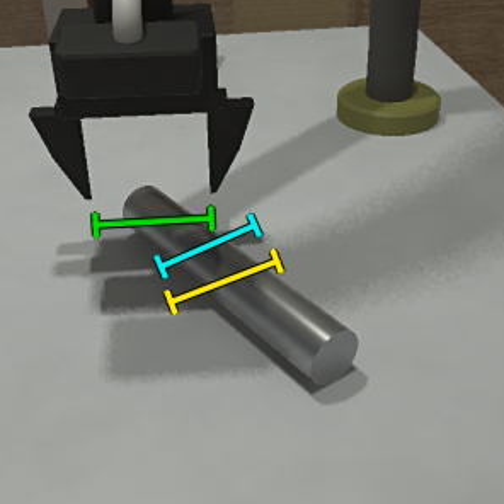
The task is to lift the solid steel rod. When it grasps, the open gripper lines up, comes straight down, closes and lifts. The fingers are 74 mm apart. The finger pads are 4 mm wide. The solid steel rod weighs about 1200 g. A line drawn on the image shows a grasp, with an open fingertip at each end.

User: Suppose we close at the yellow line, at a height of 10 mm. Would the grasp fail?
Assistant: No
